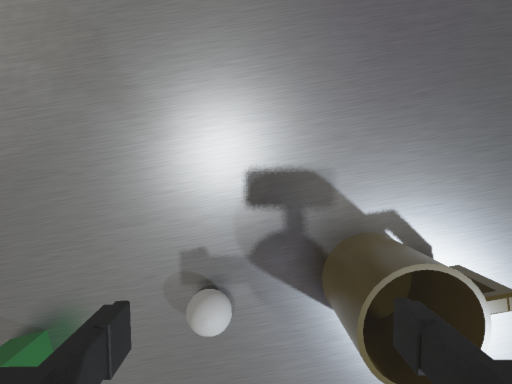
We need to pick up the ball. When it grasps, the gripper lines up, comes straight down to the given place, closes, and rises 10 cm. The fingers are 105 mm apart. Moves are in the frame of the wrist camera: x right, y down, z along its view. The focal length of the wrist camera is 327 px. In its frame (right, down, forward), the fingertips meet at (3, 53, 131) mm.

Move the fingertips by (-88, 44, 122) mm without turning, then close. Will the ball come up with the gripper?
No.
